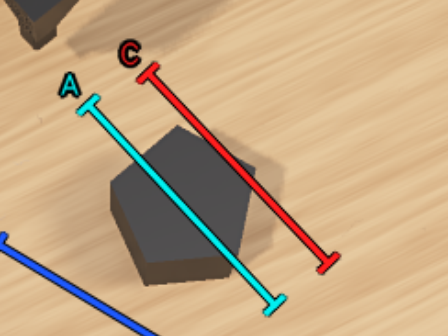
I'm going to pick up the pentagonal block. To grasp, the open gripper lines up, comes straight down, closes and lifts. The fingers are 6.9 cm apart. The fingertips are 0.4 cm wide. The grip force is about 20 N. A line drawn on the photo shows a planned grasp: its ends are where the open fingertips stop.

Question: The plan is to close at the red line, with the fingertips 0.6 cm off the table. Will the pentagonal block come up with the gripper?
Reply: No.
